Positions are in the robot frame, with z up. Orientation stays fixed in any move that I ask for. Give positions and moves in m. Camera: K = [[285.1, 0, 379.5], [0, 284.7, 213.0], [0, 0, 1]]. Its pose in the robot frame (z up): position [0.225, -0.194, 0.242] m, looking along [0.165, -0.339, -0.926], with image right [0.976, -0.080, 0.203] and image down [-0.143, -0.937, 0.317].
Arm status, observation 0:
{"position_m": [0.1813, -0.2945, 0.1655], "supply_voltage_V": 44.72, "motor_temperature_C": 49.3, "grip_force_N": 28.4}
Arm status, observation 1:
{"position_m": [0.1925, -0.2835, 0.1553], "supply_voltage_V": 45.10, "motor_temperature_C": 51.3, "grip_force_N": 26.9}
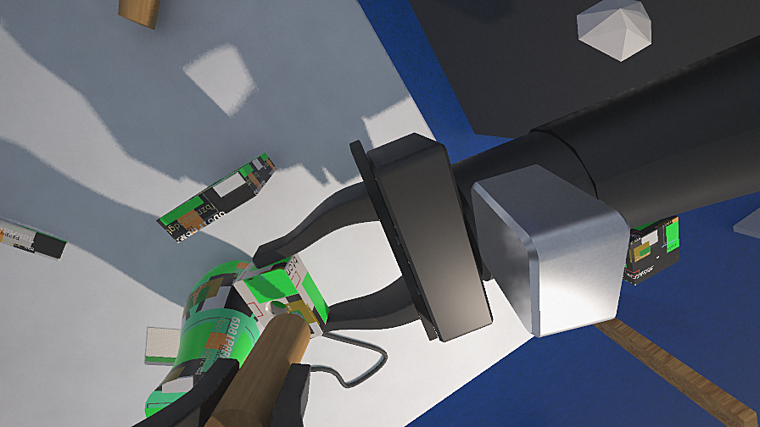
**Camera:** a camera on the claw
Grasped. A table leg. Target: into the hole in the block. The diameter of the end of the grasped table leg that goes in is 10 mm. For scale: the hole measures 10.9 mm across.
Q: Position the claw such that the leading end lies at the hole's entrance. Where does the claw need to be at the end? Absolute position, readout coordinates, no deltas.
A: [0.1823, -0.2815, 0.1448]
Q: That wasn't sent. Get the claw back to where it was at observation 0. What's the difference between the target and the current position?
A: [-0.0112, -0.0110, 0.0102]
